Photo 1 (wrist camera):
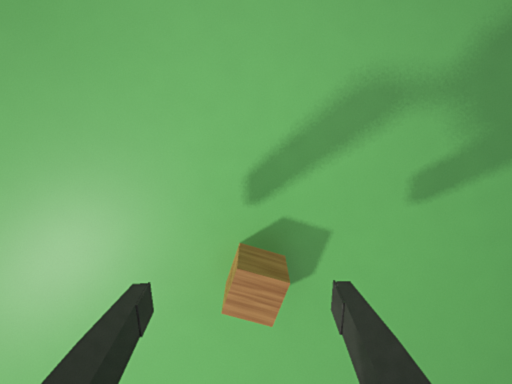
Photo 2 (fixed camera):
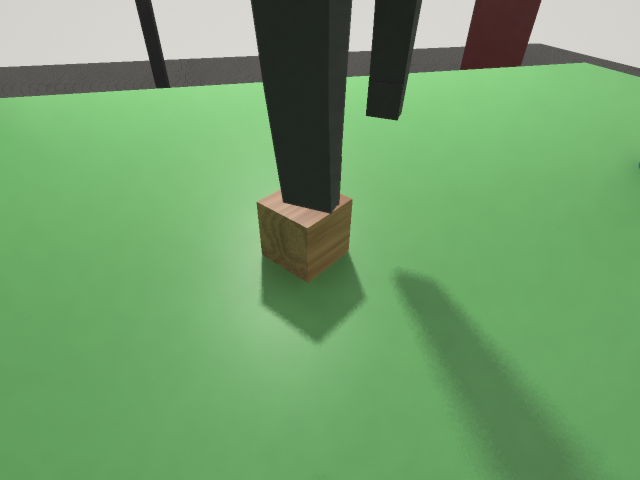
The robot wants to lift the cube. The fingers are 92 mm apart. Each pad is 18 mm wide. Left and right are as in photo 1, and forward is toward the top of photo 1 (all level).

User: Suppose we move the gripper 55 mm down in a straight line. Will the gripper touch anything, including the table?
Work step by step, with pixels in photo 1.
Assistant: Path of the gripper's tip: [242, 295] to [245, 245]
Height above the table: 62 mm to 6 mm
Nothing is in the way.
Answer: No
